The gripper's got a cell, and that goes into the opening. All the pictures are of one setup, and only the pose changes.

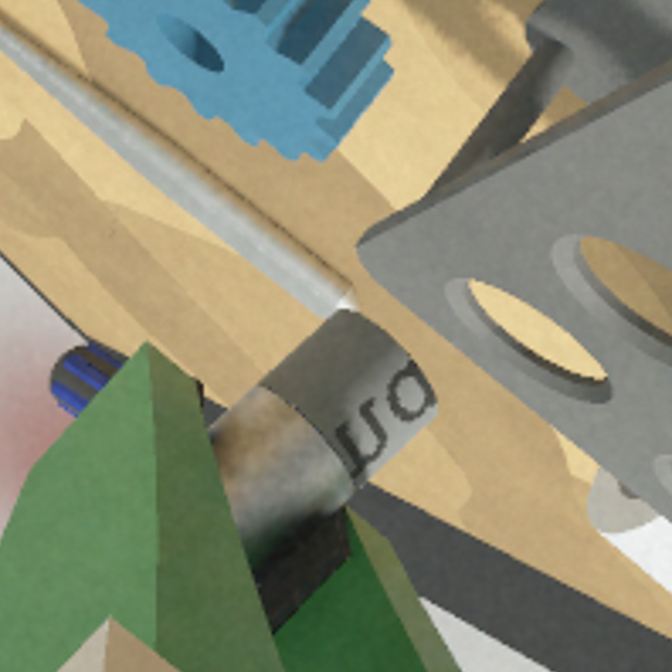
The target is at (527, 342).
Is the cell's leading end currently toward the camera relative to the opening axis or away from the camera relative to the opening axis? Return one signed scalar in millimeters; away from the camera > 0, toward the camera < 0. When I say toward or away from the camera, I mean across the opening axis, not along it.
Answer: -3.6
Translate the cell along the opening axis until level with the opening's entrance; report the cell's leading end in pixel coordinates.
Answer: (452, 275)
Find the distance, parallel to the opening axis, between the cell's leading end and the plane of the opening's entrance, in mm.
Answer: 11.0 mm

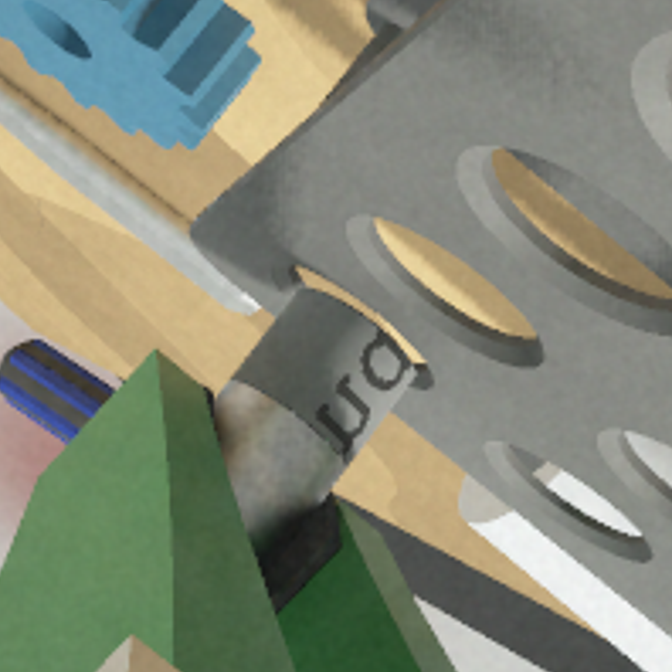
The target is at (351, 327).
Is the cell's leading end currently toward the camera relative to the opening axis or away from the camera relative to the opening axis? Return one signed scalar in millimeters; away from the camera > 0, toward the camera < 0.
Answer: -3.7
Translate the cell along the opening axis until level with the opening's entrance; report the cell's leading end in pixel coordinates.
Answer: (362, 324)
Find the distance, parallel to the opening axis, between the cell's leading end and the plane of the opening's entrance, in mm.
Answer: 0.8 mm

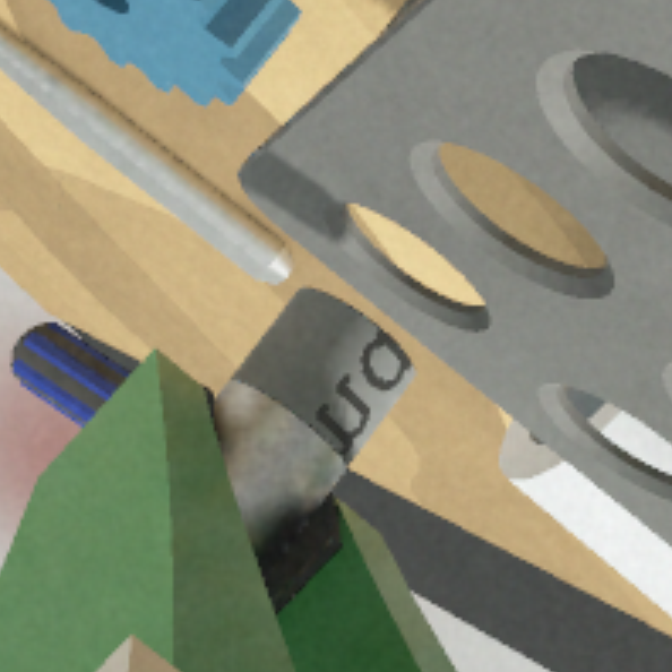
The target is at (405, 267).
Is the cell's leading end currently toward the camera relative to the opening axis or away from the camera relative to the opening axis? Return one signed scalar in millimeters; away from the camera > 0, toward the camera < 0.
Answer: 0.0
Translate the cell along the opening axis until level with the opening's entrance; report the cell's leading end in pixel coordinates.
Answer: (405, 267)
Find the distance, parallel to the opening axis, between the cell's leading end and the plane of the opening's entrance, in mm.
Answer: 8.0 mm

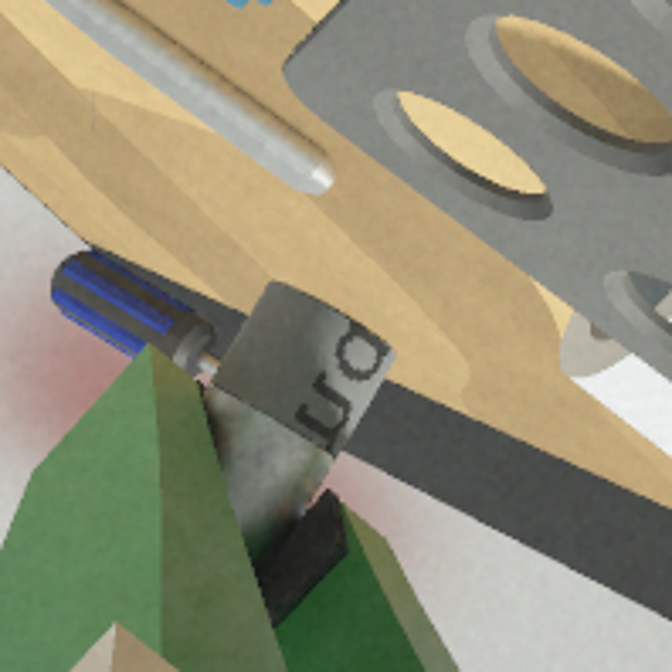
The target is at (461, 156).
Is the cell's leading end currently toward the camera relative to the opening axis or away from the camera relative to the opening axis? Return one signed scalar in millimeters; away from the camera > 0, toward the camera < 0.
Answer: 4.9
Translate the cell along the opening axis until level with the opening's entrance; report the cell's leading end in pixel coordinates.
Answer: (441, 162)
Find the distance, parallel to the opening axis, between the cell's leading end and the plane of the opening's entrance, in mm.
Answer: 18.8 mm

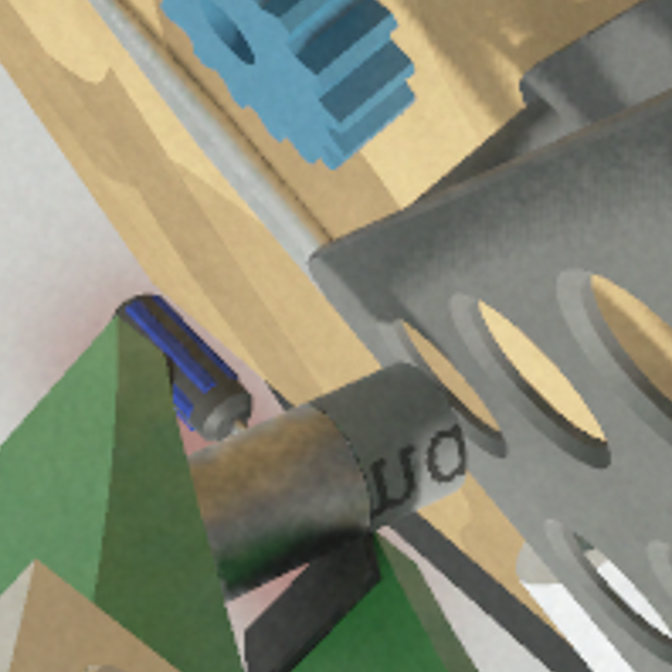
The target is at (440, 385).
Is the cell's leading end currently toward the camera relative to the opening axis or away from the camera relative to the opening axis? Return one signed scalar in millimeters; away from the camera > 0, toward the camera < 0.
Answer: -5.5
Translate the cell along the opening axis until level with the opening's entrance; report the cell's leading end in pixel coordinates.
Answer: (463, 393)
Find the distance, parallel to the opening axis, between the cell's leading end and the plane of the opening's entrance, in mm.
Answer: 5.1 mm

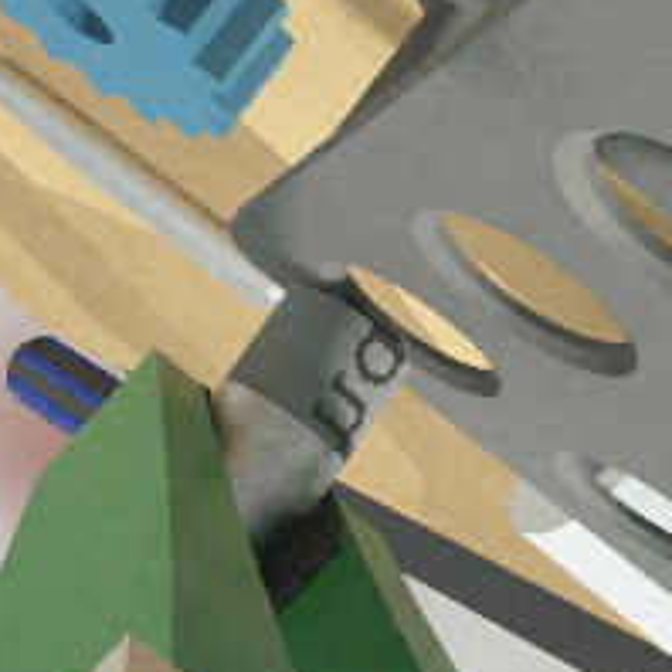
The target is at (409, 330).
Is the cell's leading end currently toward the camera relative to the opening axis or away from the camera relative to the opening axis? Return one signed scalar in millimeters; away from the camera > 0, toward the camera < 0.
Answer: 10.1
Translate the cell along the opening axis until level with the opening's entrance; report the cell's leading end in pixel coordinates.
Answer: (353, 322)
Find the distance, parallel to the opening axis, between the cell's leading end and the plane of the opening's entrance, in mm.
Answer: 0.3 mm

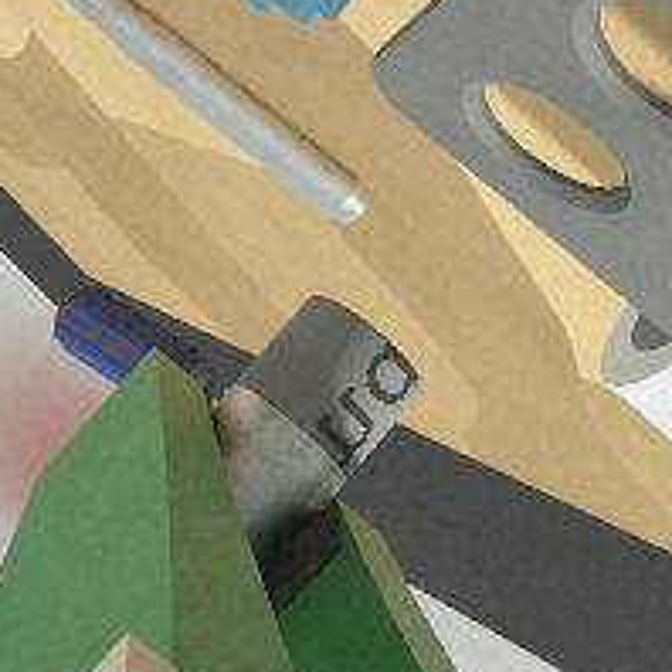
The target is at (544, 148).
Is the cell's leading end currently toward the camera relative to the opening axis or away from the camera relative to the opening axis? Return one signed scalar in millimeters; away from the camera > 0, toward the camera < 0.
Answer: -0.3
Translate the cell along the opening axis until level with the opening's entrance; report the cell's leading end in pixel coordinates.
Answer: (524, 132)
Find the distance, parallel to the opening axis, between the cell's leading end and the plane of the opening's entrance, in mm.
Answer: 27.0 mm

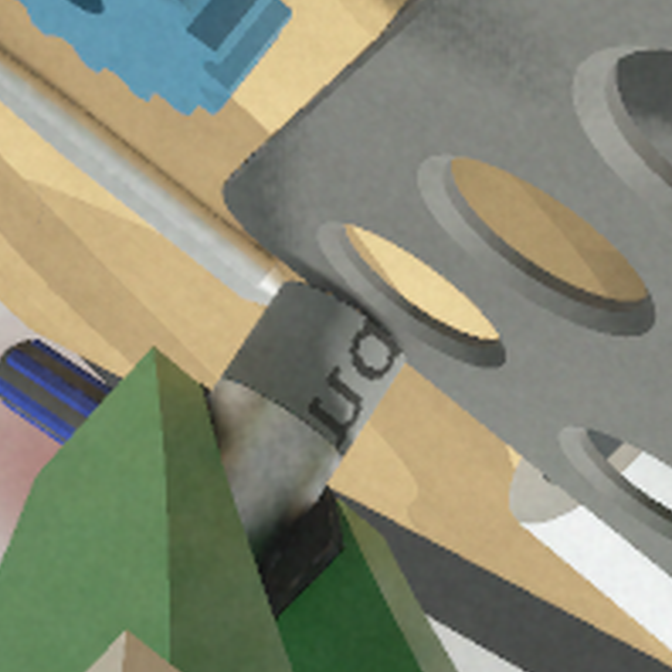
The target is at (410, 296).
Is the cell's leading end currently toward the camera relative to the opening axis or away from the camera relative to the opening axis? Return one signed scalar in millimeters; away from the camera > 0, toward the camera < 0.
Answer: 17.7
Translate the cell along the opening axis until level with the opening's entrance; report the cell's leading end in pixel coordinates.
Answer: (348, 315)
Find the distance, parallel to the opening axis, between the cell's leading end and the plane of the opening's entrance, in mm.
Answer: 0.6 mm
